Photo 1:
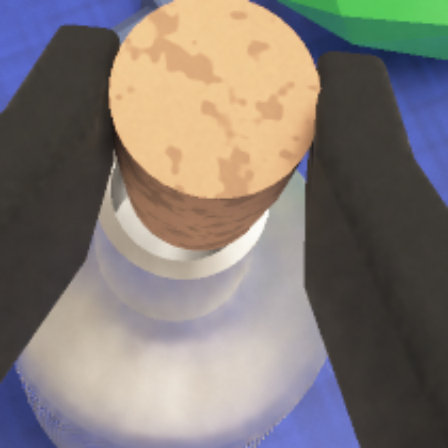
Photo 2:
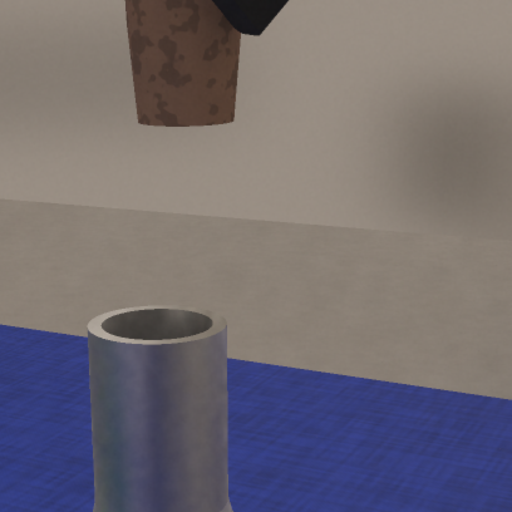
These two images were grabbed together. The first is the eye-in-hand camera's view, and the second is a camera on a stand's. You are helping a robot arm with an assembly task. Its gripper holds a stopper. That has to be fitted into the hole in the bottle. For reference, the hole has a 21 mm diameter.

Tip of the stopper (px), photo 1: (196, 179)
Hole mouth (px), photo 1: (181, 189)
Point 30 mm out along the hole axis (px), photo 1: (191, 132)
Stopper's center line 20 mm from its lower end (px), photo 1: (206, 133)
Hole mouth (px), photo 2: (157, 323)
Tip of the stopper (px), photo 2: (186, 121)
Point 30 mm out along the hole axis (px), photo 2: (153, 163)
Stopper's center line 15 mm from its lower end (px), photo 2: (184, 36)
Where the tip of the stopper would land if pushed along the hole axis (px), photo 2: (189, 315)
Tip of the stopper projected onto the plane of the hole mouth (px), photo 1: (183, 243)

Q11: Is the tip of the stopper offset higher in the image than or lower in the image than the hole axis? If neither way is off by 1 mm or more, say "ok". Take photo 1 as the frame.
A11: Lower

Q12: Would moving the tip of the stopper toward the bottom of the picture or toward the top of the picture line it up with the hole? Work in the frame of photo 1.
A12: Up

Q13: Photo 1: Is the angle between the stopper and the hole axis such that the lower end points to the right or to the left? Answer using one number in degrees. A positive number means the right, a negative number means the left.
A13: 0

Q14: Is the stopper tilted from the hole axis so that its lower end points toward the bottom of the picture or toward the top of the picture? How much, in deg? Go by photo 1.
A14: 0°

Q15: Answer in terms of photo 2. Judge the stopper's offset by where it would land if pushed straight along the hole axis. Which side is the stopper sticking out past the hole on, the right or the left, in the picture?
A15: right

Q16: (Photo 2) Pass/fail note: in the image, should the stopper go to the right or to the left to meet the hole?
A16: To the left
